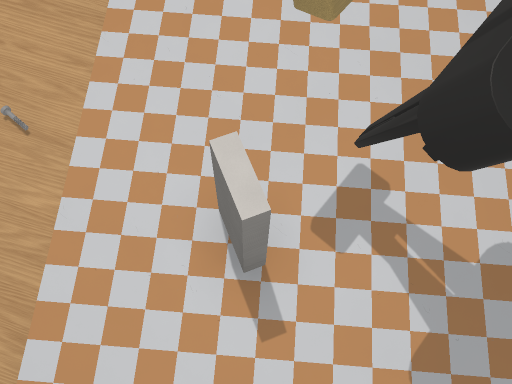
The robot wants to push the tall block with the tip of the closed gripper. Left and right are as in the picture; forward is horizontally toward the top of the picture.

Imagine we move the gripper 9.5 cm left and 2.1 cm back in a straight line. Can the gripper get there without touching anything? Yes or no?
No
